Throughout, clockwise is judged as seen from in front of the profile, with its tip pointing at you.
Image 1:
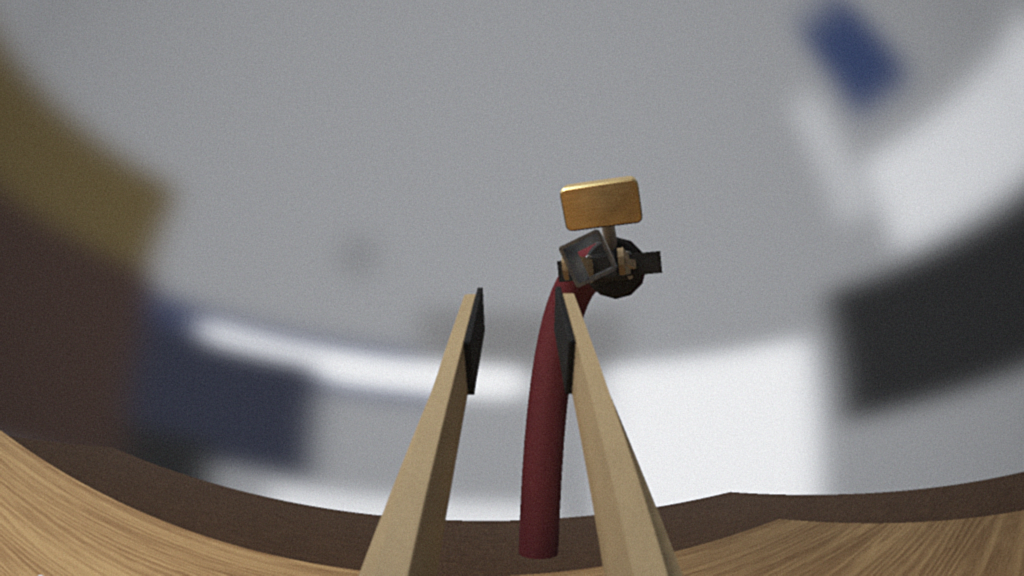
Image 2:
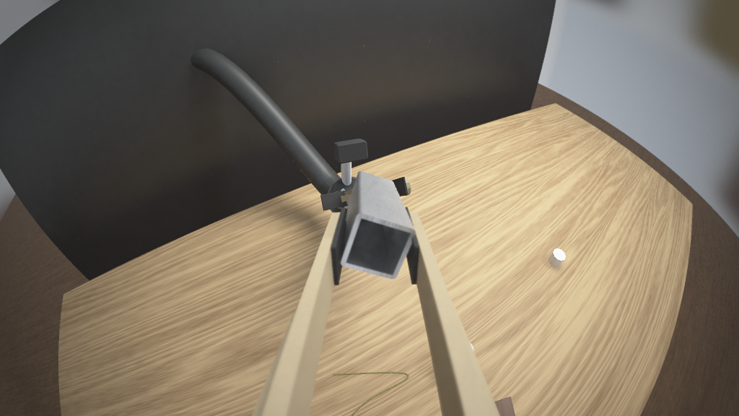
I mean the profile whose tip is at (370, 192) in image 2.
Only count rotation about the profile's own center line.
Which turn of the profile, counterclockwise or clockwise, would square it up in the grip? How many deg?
Clockwise, 19.5°
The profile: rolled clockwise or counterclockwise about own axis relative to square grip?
Counterclockwise
